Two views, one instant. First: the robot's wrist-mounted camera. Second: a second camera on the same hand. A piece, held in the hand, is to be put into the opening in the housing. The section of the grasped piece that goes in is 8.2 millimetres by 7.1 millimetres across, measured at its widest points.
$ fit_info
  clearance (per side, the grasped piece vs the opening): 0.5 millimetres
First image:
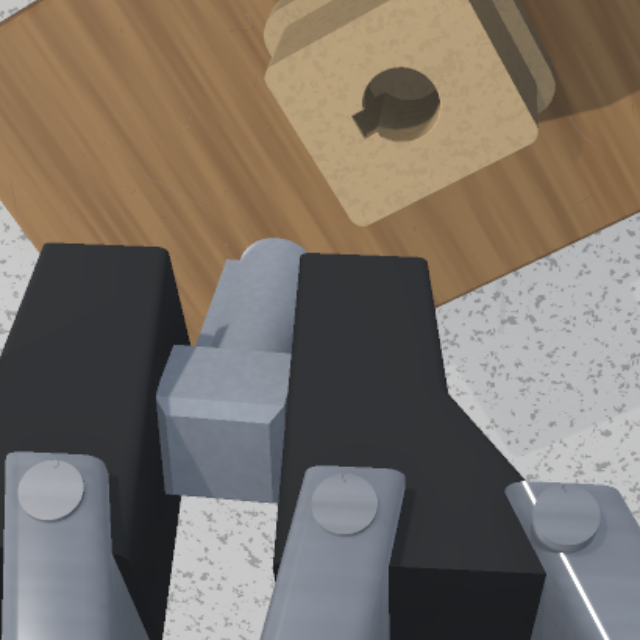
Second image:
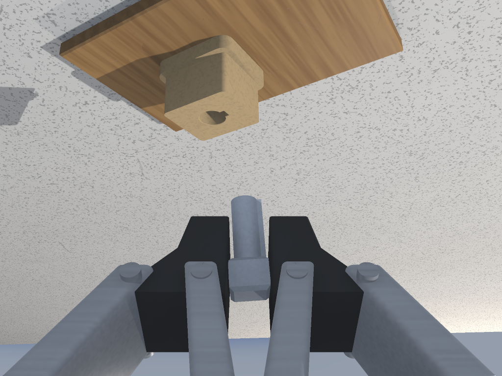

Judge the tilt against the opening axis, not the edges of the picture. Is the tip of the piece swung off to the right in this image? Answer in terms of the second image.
No.

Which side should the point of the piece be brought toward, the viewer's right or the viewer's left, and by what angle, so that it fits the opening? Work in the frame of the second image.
The viewer's right, 2.0°

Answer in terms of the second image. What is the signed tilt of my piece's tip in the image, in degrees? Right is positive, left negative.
-2.0°

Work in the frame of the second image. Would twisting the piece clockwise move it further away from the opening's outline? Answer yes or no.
Yes

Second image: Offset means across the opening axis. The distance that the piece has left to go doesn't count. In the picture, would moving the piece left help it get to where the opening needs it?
Yes

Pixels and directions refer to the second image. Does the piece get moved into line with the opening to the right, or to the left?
left

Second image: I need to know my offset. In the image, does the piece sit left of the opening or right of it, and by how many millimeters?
Right of it, 8.8 mm

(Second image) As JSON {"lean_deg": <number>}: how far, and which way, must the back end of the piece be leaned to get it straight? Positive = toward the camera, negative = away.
{"lean_deg": -7.0}

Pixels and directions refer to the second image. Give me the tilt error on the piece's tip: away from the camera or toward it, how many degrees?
Away from the camera, 7.0°

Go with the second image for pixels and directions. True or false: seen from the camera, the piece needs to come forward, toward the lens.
False

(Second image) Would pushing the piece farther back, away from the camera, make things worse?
No
